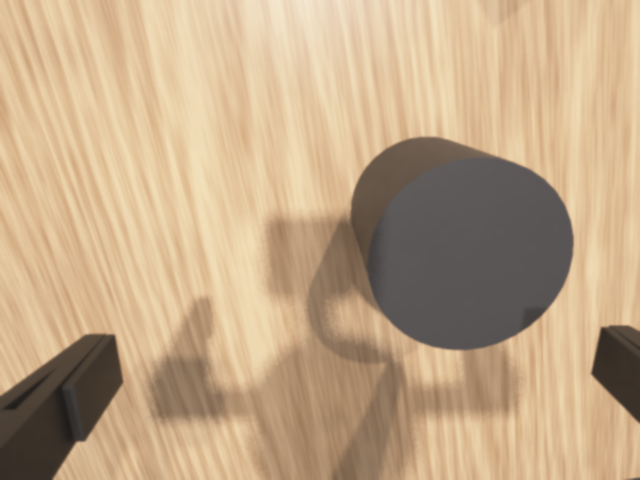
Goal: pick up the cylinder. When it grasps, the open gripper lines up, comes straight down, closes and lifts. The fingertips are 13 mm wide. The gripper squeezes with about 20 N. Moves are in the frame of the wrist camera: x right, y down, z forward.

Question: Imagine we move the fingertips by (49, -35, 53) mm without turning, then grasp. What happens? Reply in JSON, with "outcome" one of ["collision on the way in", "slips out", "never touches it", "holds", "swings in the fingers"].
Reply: {"outcome": "holds"}

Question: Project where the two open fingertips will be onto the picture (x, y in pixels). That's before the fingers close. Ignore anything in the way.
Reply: (329, 216) and (639, 213)

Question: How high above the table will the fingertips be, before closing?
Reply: 37 mm
